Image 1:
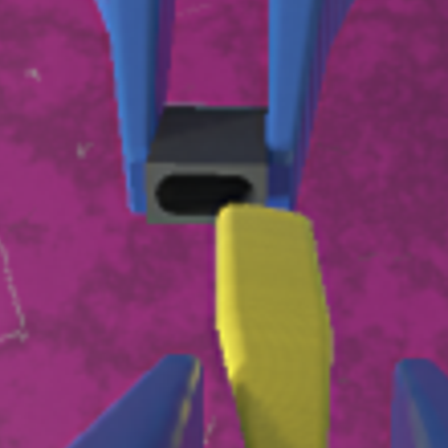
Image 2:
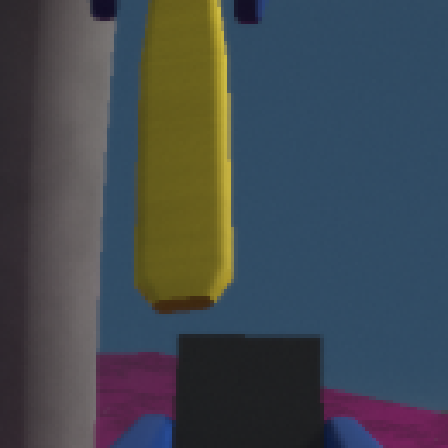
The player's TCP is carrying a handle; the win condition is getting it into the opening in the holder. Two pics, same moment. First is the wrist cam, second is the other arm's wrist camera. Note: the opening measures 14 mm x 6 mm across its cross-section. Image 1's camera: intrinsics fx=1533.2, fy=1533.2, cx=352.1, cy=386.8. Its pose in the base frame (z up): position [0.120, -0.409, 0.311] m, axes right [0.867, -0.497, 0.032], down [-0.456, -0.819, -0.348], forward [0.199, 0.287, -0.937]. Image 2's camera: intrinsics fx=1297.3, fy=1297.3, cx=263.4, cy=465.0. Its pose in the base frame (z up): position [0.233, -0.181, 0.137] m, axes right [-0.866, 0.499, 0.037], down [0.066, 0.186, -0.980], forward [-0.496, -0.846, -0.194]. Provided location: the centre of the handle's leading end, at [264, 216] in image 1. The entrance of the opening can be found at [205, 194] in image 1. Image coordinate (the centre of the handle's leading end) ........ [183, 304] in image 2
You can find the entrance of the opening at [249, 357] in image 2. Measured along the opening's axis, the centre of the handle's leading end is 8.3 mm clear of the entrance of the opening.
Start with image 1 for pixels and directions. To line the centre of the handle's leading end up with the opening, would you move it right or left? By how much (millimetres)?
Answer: left, 8 mm
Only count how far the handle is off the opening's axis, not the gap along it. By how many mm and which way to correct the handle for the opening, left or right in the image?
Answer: 8 mm left
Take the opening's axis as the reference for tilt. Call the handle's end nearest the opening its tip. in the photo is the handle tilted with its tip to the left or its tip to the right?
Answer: left
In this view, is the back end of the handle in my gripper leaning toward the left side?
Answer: No
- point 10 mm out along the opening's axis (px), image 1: [202, 215]
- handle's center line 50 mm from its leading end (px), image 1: [277, 354]
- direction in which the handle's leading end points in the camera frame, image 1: [-0.08, -0.39, 0.92]
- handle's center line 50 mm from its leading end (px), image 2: [183, 32]
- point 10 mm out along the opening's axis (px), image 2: [251, 292]
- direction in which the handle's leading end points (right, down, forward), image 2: [0.03, 0.85, -0.53]
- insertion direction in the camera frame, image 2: [-0.01, 0.85, -0.53]
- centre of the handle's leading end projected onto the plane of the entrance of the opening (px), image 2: [180, 359]
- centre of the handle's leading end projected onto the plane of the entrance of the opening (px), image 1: [265, 199]
